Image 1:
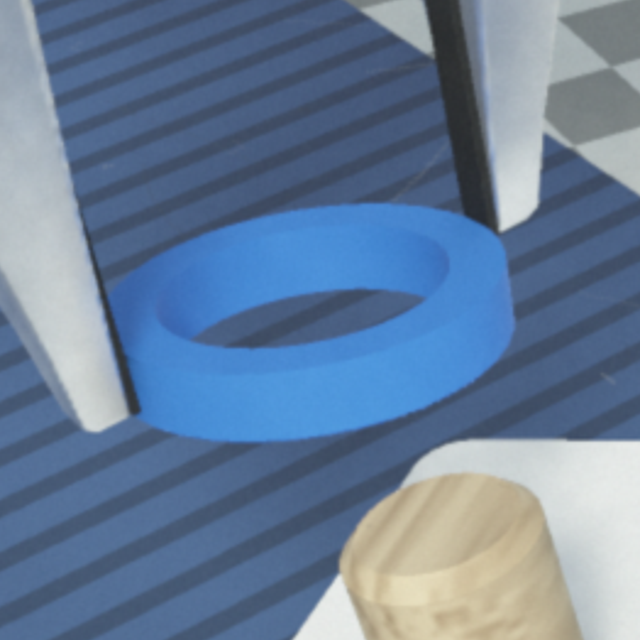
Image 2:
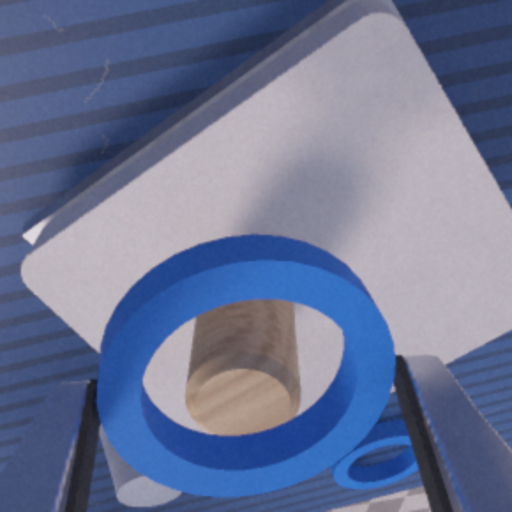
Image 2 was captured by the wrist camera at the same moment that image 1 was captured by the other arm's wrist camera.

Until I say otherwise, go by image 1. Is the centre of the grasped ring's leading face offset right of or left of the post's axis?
Left
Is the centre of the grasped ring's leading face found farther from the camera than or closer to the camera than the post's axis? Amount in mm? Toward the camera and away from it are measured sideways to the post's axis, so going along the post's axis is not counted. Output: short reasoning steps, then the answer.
Image 1: leading end at (313, 349), post at (435, 522)
Image 2: leading end at (244, 358), post at (243, 406)
Let g be the gap along the axis, d the offset away from image 1's camera, and s the offset to the right in image 1
s ≈ -5.7 mm
In image 1 it looks 20.5 mm out along the axis: 0.85 g + 0.53 d + 0.01 s = 20.5
In image 2 it looks -6.8 mm out along the axis: 0.68 g - 0.71 d + 0.21 s = -6.8
Solving: g = 12.1 mm, d = 19.4 mm
So: 19.4 mm farther
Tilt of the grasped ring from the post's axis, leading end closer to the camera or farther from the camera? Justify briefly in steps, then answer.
Leading end at (313, 349)
10 mm back along its center line: (297, 257)
If it were straight, that would be at (283, 264)
The difference has a component of 2.6 px farther from the camera
At about 4.36 px/mm, that's 2.6 / 4.36 = 0.6 mm
Its tail end leans asin(0.6 / 10) = 3° that way, so its leading end points closer to the camera
So: Closer
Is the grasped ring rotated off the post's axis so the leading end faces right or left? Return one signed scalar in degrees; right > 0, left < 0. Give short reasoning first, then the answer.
Leading end at (313, 349)
10 mm back along its center line: (297, 257)
If it were straight, that would be at (283, 264)
The difference has a component of 15.6 px right
At about 10.09 px/mm, that's 15.6 / 10.09 = 1.5 mm
Its tail end leans asin(1.5 / 10) = 9° that way, so its leading end points left
So: -9
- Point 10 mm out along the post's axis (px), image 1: (406, 438)
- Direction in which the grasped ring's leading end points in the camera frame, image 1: [0.14, 0.85, 0.51]
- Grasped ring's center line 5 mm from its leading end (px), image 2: (249, 380)
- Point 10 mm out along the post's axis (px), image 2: (242, 448)
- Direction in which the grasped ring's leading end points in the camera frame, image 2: [-0.20, -0.49, 0.85]
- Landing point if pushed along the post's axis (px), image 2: (245, 311)
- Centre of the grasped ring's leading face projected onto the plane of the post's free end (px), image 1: (349, 447)
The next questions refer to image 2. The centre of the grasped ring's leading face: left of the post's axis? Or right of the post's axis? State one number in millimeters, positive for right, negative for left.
0.0
